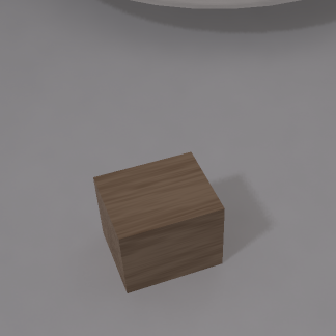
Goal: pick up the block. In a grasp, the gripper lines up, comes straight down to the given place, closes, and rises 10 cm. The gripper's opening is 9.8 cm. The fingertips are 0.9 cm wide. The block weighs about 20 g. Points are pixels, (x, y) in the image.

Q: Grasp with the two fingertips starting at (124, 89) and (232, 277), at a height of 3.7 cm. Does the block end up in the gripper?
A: No
